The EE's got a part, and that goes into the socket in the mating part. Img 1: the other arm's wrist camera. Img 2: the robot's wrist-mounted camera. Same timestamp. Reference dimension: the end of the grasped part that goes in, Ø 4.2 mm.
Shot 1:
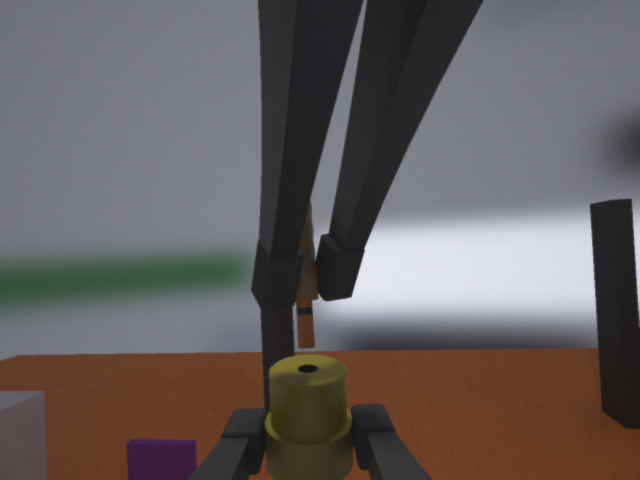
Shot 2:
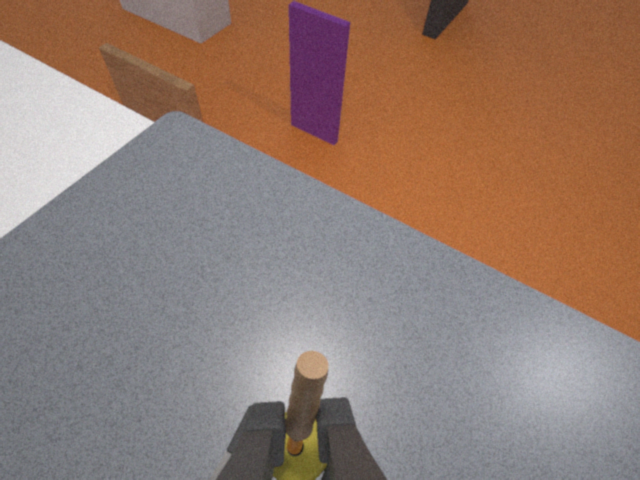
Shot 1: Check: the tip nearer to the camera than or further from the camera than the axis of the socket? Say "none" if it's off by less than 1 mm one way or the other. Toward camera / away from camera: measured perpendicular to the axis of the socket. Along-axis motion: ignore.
none

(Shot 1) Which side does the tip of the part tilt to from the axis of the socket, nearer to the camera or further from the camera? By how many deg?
nearer, 24.9 deg
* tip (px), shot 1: [306, 347]
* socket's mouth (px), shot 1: [307, 368]
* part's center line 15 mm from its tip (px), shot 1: [303, 287]
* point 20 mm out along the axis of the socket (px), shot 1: [306, 288]
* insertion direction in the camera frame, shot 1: [0.02, 0.99, 0.10]
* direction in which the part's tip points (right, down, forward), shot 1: [0.07, 0.94, -0.32]
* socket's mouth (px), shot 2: [295, 446]
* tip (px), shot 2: [294, 446]
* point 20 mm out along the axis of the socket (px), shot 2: [292, 446]
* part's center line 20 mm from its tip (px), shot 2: [302, 410]
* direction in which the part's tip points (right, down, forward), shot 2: [-0.14, 0.77, 0.63]
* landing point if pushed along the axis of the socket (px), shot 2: [294, 446]
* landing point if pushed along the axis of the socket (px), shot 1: [307, 368]

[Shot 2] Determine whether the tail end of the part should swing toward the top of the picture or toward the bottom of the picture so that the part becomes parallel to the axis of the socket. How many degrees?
down, 23.8 deg

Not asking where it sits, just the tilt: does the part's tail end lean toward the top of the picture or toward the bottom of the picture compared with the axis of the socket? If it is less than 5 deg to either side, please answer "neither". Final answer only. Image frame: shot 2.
up
